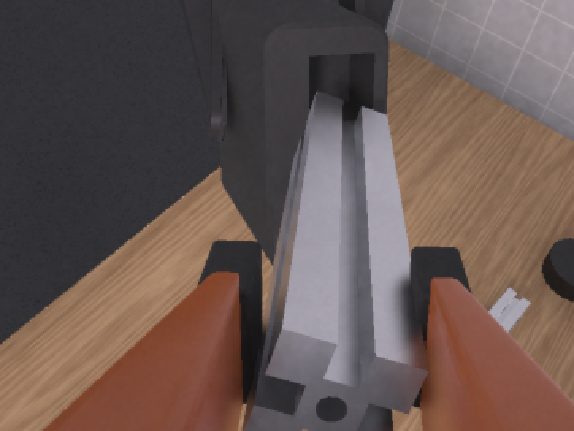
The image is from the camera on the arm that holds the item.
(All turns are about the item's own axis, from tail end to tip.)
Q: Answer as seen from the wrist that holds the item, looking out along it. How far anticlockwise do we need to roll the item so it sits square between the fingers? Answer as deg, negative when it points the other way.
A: 17
